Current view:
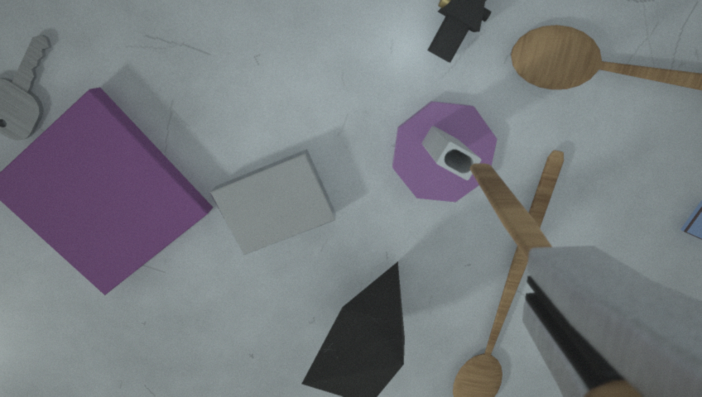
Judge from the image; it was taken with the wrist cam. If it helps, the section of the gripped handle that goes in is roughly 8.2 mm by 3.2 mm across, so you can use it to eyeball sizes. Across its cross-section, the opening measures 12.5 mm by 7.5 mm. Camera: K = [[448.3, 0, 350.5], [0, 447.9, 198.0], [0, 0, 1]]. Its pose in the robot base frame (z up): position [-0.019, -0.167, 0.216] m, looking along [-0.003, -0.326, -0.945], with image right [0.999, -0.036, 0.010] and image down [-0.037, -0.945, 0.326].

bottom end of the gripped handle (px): (479, 165)
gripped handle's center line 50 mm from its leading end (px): (508, 208)
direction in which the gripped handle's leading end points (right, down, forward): [0.10, -0.32, 0.94]
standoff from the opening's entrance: 0.0038 m
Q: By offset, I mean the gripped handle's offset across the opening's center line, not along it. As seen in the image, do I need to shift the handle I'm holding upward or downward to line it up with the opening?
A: upward
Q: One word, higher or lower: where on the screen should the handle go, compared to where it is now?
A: higher
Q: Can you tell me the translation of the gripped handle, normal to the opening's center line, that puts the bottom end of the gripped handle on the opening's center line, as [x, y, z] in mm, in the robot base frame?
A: [-7.0, 1.0, 0.0]
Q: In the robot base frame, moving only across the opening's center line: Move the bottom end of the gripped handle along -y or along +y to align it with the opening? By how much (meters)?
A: +y, 0.0010 m
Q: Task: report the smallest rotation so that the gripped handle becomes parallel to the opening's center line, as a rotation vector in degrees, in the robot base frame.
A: [1, 6, 0]
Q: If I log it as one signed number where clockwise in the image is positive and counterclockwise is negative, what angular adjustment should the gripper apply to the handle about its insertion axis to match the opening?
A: 31°
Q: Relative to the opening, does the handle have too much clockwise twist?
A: No.
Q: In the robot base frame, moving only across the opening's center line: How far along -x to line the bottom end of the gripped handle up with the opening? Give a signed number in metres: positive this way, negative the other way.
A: 0.0070
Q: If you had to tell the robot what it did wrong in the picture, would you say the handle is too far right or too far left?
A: I'd say it's too far right.
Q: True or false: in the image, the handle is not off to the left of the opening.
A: True
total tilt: 6 degrees
